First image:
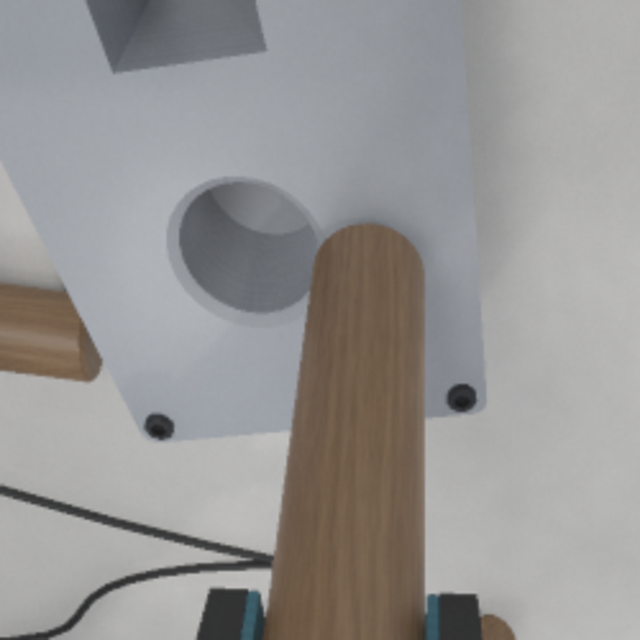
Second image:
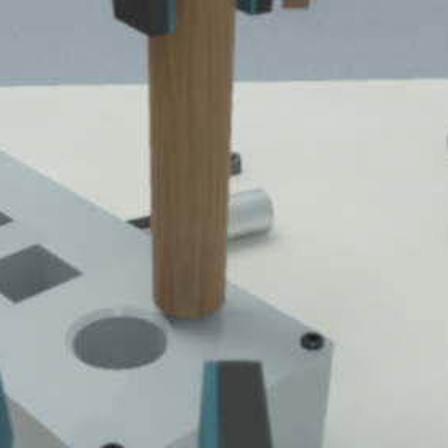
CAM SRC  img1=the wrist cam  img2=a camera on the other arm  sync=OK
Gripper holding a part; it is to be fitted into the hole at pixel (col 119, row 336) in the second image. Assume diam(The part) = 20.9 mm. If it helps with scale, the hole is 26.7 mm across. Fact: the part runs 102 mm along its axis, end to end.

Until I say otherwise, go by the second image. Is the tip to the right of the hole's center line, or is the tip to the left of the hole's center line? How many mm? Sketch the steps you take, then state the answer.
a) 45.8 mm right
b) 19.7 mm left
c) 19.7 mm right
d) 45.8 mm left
Tip at (189, 300), hole at (119, 336)
Gap along the axis ≈ 3.9 mm
Pushed straight in, it lands at (188, 312)
Its miss has a component of 69.7 px to the right
Scale that way ≈ 3.53 px/mm
Offset = 69.7 / 3.53 = 19.7 mm
Answer: c

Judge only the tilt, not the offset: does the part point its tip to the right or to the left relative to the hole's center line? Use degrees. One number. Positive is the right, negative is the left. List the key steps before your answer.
Tip at (189, 300)
50 mm back along its center line: (190, 134)
If it were straight, that would be at (189, 134)
The difference has a component of 0.5 px to the right
At about 3.95 px/mm, that's 0.5 / 3.95 = 0.1 mm
Its rear end leans asin(0.1 / 50) = 0° that way
Answer: 0

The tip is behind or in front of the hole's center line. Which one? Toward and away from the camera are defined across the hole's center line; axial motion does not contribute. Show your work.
The second image: tip at (189, 300), hole at (119, 336)
The first image: tip at (369, 273), hole at (249, 258)
Let g be the gap along the axis, d the offset away from the second image's camera, and s the offset to the right in the second image
s ≈ 19.7 mm
In the second image it looks 9.4 mm out along the axis: 0.82 g + 0.57 d - 0.03 s = 9.4
In the first image it looks -3.9 mm out along the axis: 0.54 g - 0.82 d + 0.18 s = -3.9
Solving: g = 4.0 mm, d = 11.7 mm
Answer: behind

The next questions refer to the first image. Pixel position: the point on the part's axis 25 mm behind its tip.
(363, 358)

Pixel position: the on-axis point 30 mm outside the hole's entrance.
(227, 358)

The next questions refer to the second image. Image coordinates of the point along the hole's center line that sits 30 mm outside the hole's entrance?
(115, 241)

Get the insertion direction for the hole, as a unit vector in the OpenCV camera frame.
[0.00, 0.79, 0.61]

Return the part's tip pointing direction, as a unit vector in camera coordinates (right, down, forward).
[0.00, 0.79, 0.62]

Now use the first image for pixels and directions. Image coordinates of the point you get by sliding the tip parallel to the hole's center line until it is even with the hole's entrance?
(369, 261)
